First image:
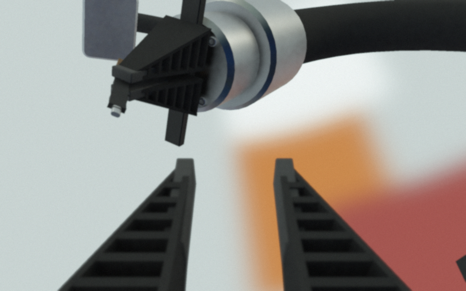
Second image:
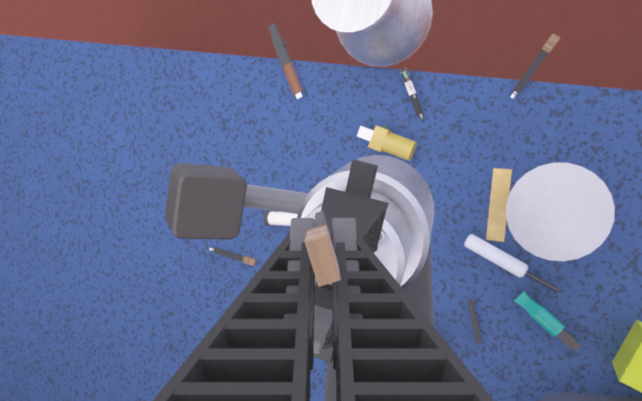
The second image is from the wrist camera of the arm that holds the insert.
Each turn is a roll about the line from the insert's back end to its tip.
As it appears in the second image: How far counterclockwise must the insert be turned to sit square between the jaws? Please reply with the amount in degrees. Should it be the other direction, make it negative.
-17
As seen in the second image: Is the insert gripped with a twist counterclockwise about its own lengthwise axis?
Yes
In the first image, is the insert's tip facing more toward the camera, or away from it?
Toward
